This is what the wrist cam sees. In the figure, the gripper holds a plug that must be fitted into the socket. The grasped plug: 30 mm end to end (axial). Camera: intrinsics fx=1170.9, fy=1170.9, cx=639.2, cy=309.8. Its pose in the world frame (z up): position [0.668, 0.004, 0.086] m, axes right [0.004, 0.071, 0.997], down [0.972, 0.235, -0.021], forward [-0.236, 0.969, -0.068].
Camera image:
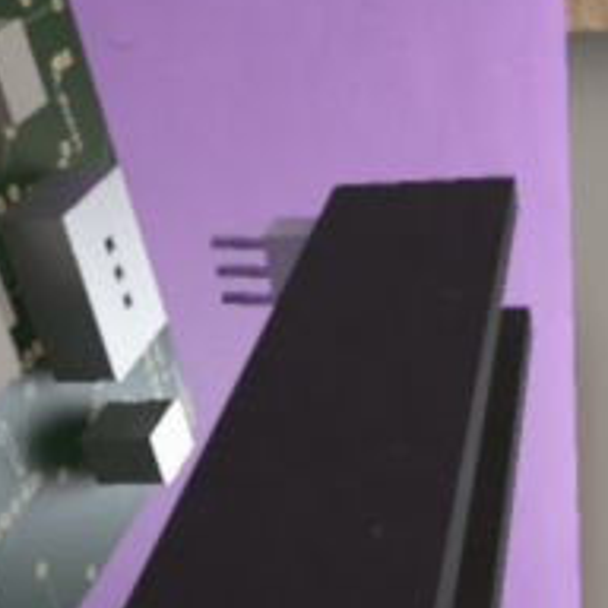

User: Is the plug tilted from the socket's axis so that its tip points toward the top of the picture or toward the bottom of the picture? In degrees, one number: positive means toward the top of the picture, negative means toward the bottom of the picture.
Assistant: 3
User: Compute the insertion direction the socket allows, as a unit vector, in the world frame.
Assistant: [0.00, 0.00, -1.00]
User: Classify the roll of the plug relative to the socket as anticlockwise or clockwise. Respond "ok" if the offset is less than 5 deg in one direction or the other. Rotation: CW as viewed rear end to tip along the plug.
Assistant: ok
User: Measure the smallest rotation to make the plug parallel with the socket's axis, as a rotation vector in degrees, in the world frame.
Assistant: [3, -3, 0]
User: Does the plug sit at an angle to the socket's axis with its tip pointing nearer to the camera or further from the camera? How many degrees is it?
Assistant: nearer, 2 deg
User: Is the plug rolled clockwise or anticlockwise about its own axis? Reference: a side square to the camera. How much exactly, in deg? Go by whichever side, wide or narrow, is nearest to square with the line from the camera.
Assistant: anticlockwise, 30 deg
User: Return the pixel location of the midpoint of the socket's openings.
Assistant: (118, 273)
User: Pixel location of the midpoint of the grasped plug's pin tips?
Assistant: (217, 270)
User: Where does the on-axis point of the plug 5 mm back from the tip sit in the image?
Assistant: (262, 271)
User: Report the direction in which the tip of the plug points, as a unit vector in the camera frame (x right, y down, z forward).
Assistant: [-1.00, -0.04, 0.04]
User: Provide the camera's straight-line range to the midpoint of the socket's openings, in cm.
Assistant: 14.2 cm
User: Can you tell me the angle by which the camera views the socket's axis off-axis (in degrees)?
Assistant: 62 deg
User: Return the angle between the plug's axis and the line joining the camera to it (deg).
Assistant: 68 deg
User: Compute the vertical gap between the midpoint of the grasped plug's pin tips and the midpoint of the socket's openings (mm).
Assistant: 11.3 mm
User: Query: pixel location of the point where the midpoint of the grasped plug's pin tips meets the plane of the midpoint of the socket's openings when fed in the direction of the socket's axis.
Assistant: (118, 272)
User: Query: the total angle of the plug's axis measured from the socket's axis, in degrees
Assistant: 4 deg
